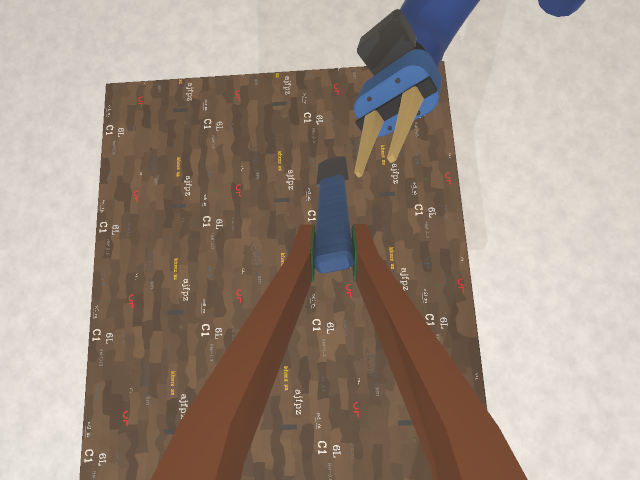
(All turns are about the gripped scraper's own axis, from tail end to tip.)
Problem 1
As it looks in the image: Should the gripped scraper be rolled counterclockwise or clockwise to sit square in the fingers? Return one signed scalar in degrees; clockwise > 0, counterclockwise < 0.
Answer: +14
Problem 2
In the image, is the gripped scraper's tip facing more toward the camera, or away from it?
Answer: away
